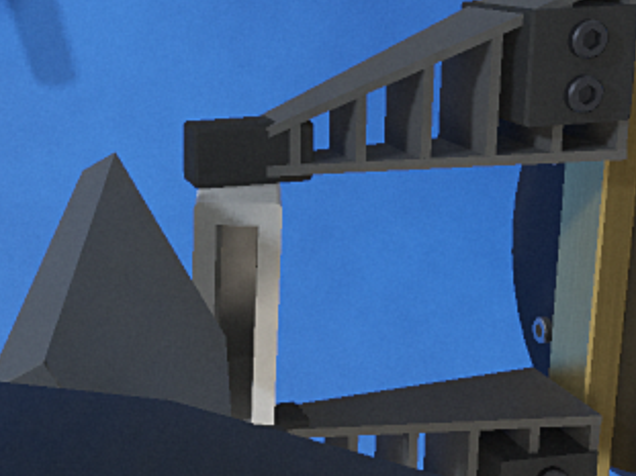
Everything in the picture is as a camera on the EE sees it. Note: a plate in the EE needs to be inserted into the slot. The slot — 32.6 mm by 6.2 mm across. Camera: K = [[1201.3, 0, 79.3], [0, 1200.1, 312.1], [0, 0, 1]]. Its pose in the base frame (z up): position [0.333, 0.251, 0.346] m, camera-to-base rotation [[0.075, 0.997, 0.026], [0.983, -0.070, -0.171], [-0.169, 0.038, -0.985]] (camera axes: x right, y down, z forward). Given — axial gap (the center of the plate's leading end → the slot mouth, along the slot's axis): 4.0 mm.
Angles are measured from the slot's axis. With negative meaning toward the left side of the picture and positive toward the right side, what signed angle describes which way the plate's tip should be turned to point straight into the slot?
+3°
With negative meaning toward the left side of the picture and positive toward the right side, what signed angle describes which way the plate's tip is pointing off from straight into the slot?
-3°
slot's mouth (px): [234, 330]
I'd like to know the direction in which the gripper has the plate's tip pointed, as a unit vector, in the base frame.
[-0.28, -0.05, -0.96]
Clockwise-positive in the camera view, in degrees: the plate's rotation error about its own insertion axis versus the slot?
-30°
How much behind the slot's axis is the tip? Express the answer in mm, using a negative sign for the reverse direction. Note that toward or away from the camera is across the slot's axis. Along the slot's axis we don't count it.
-11
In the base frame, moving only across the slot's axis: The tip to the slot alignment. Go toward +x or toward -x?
+x
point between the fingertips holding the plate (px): [124, 463]
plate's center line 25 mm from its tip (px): [148, 307]
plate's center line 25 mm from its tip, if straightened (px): [138, 306]
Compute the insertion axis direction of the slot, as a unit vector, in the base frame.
[-0.27, 0.00, -0.96]
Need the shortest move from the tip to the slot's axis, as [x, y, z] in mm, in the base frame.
[13.3, 10.3, -3.7]
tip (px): [155, 254]
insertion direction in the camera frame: [0.14, -0.30, 0.94]
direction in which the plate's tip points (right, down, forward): [0.09, -0.31, 0.95]
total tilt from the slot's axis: 3°
